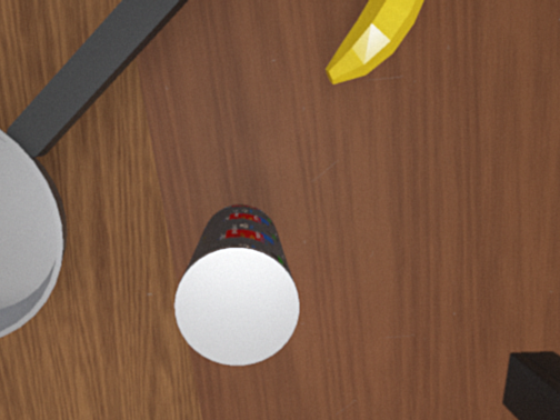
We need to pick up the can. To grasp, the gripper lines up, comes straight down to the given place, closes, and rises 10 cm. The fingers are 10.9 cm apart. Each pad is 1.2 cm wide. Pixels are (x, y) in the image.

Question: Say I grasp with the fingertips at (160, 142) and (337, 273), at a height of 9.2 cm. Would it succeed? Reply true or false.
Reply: false
